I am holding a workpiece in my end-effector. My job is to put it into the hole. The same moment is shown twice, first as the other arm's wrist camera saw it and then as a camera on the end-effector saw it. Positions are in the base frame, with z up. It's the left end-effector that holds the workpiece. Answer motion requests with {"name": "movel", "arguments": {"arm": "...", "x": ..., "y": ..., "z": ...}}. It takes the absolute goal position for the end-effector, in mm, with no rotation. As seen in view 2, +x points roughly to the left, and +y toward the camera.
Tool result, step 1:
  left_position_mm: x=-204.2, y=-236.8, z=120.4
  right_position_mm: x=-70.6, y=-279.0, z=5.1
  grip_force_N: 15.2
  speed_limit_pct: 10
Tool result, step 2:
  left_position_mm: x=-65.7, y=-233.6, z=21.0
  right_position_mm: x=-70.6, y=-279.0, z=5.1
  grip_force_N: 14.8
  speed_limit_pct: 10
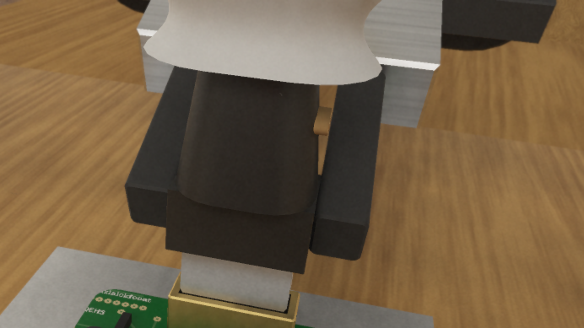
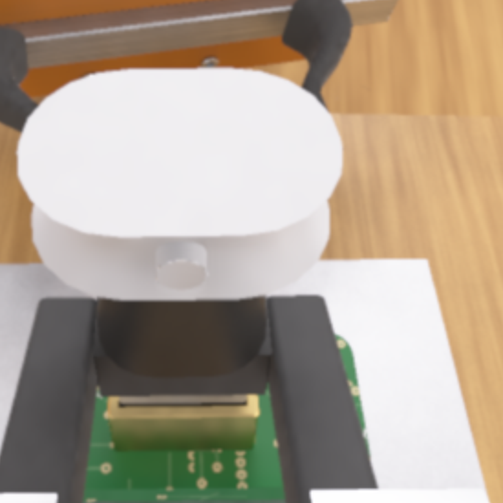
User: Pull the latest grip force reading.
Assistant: 14.8 N
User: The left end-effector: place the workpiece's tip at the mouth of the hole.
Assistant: {"name": "movel", "arguments": {"arm": "left", "x": -65.7, "y": -233.4, "z": 20.8}}
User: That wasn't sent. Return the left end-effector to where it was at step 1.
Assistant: {"name": "movel", "arguments": {"arm": "left", "x": -204.2, "y": -236.8, "z": 120.4}}
